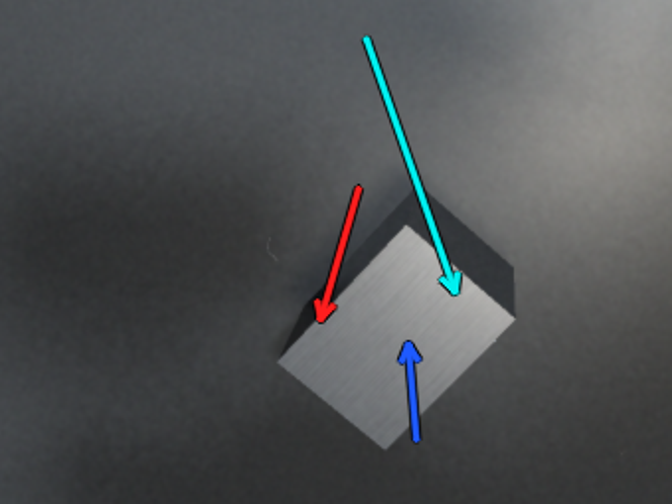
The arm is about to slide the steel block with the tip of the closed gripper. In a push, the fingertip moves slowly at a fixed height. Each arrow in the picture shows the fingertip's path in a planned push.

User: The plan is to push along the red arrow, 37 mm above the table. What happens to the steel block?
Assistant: It slides, and turns counterclockwise by about 10° (seen from above).
